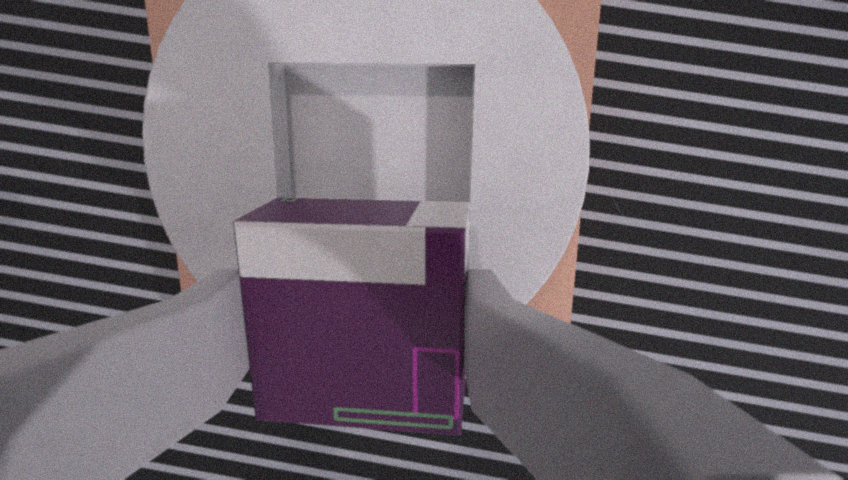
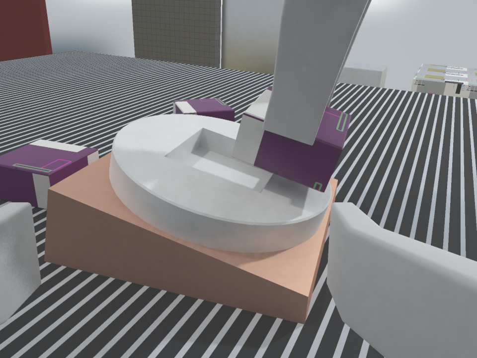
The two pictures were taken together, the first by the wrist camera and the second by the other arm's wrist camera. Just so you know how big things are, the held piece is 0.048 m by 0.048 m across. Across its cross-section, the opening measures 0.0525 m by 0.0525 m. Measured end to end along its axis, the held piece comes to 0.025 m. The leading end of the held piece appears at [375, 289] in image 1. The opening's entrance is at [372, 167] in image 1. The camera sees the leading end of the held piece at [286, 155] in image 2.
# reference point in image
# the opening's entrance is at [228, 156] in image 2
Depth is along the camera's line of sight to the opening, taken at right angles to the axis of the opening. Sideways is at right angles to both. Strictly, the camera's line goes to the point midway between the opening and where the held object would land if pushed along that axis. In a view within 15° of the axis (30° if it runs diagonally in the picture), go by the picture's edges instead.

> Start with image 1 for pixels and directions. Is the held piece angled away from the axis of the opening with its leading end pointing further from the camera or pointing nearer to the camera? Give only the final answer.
nearer
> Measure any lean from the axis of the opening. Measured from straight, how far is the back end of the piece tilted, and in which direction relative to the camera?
3°, away from the camera
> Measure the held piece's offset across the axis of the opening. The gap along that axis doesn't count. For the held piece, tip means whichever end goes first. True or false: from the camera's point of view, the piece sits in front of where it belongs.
False
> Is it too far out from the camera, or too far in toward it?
Too far out from the camera, 25 mm.
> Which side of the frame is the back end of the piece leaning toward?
Left
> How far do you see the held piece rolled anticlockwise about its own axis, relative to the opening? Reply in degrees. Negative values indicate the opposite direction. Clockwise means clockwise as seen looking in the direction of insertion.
+1
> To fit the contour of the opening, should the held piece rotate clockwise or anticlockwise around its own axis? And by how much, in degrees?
clockwise, 1 deg
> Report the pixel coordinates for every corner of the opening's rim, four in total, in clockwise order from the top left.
[267, 62], [475, 63], [468, 264], [281, 259]
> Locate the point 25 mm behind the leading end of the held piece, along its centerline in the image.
[350, 334]
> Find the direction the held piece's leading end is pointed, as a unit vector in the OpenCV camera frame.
[0.12, -0.29, 0.95]
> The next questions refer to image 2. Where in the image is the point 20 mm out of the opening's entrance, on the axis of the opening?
[237, 123]
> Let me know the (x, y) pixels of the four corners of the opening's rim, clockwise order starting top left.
[164, 156], [202, 127], [283, 157], [260, 193]
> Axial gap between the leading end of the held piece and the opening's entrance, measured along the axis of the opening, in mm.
11 mm
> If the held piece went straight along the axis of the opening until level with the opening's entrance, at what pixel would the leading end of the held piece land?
[280, 174]
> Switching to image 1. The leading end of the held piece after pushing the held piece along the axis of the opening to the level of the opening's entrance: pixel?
[380, 275]
